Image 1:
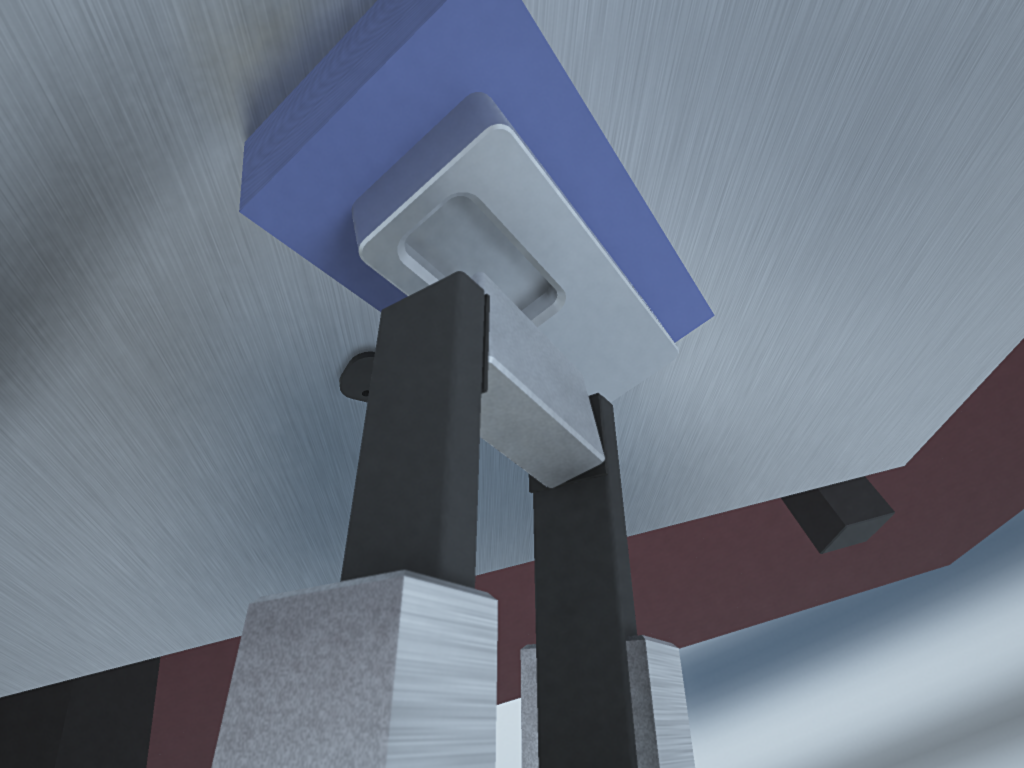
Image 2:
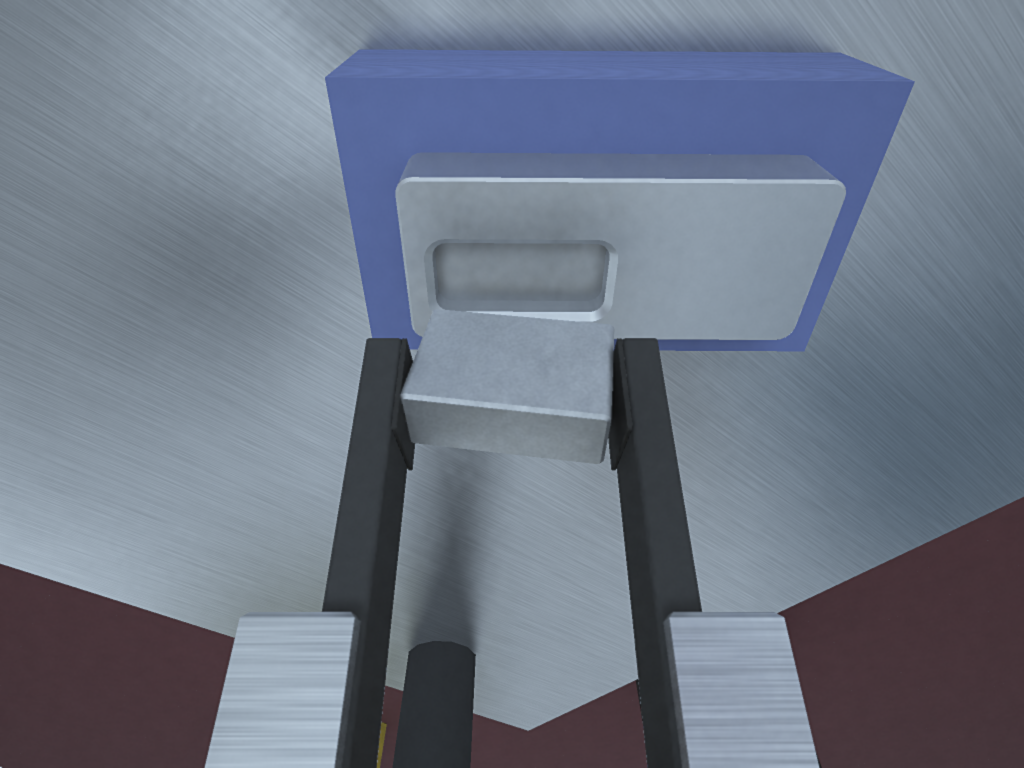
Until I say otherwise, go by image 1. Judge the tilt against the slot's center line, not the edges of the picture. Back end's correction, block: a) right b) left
a
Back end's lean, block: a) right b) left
b
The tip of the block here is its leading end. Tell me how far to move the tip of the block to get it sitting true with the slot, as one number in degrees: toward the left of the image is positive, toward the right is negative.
9°
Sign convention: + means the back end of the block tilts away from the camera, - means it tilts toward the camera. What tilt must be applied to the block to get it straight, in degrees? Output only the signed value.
+6
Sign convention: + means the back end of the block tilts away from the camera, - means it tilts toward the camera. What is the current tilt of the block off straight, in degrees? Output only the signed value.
-6
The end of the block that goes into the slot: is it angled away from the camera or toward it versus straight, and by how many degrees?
Away from the camera, 6°
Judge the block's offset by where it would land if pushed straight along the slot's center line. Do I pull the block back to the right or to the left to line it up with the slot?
right
